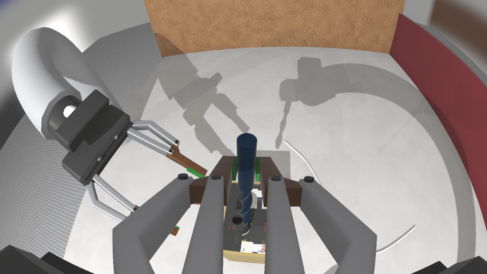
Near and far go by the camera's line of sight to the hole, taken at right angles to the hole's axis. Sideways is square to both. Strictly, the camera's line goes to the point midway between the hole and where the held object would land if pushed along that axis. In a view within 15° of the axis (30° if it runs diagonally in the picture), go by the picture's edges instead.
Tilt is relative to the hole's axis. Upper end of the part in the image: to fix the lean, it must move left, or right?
left
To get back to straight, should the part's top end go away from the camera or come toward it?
Toward
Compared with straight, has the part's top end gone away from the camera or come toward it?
Away
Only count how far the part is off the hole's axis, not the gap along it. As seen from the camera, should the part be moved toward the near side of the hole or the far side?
far
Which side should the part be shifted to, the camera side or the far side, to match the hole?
The far side, 12.5 mm.
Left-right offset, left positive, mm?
-8.0 mm
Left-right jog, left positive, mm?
8.0 mm
